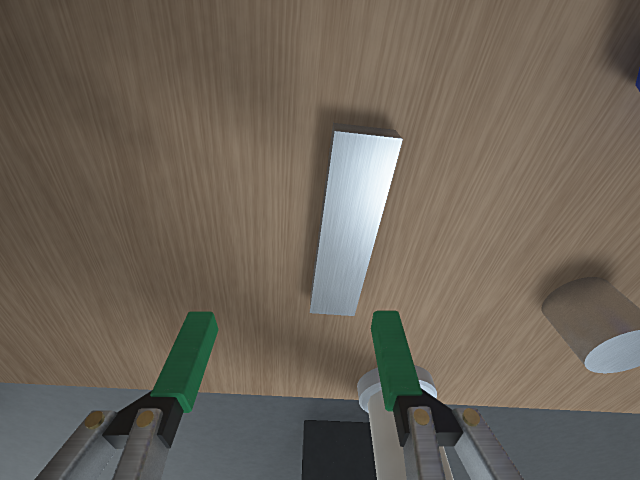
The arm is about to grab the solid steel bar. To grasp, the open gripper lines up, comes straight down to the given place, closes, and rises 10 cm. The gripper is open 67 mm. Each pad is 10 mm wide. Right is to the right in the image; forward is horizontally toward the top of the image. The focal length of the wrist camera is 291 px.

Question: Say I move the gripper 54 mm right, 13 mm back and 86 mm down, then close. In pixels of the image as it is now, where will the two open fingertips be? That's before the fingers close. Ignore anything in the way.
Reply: (332, 233) and (427, 233)

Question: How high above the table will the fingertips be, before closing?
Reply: 16 mm

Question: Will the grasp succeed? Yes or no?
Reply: No
